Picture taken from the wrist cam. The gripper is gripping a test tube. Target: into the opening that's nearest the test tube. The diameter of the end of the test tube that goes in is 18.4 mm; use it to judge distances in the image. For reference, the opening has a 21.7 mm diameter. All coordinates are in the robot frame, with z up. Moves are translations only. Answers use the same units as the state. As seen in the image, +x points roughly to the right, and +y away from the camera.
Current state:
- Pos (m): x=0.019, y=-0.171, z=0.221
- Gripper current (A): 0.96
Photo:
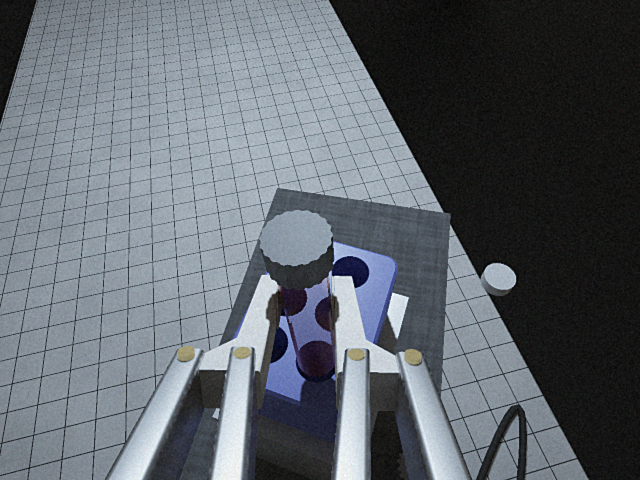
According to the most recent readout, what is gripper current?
0.96 A

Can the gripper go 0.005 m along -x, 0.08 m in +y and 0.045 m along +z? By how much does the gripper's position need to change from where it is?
x=-0.005, y=0.080, z=0.045
